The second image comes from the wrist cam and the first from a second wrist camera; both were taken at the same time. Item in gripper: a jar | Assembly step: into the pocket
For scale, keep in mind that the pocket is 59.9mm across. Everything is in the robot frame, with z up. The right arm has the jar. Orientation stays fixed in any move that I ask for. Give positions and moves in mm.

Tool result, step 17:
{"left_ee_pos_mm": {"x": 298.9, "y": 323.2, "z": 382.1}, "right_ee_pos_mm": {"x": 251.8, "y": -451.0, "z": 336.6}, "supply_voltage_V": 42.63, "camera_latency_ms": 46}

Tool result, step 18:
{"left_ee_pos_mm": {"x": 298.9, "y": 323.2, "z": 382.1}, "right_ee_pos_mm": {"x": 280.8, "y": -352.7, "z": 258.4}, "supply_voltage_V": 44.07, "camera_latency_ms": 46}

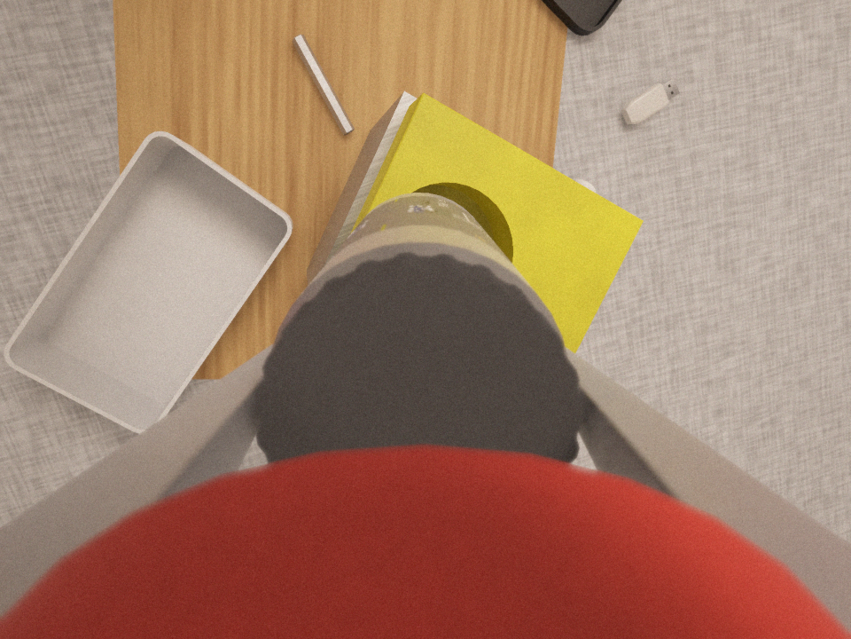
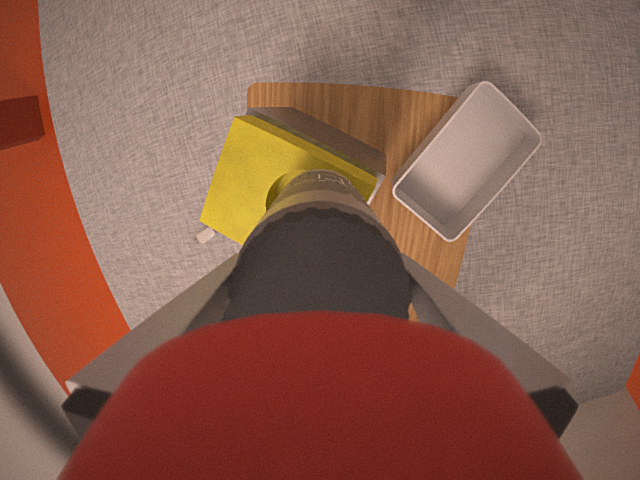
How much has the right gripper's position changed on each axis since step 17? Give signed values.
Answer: {"x": 29.0, "y": 98.3, "z": -78.2}
